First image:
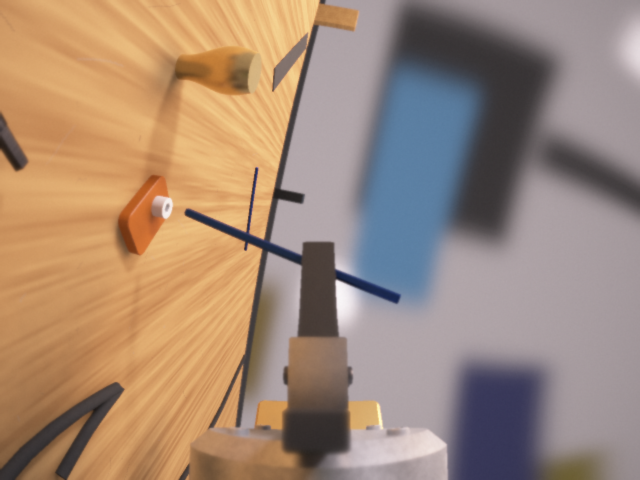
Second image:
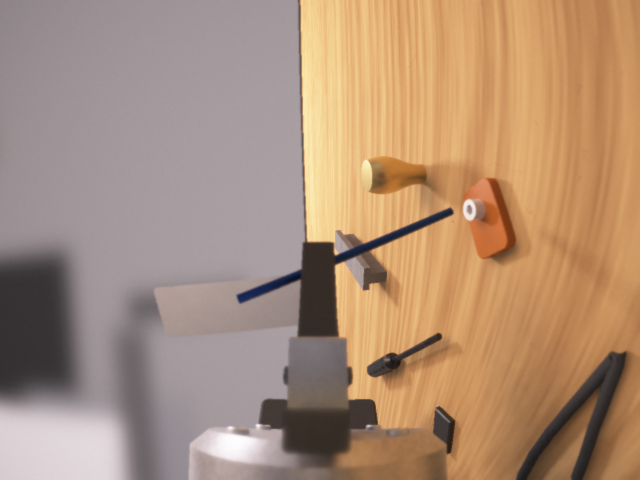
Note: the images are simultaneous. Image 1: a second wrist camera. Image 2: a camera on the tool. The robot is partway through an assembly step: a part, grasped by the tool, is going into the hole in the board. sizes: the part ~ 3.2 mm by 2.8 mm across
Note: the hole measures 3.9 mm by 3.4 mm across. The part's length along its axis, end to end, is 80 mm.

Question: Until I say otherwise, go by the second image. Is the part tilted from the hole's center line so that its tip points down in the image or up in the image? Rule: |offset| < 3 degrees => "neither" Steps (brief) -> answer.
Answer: Tip at (451, 211)
50 mm back along its center line: (328, 263)
If it were straight, that would be at (317, 221)
The difference has a component of 42.1 px down in the image
At about 3.17 px/mm, that's 42.1 / 3.17 = 13.3 mm
Its rear end leans asin(13.3 / 50) = 15° that way, so its tip points up in the image
Final answer: up
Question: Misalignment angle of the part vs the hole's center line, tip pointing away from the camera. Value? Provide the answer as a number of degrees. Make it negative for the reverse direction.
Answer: 3
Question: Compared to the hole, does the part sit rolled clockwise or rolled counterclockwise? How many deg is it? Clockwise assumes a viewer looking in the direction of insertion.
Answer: Can't tell exactly from this view: probably between 20 degrees clockwise and 10 degrees counterclockwise. I'd look again from closer, or from another side.
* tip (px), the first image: (186, 211)
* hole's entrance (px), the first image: (167, 208)
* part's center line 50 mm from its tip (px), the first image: (308, 263)
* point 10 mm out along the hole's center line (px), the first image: (190, 213)
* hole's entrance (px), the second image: (469, 210)
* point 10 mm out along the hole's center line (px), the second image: (448, 211)
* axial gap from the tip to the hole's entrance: 8.3 mm
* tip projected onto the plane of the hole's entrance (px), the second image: (469, 210)
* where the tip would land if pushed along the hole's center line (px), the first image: (167, 207)
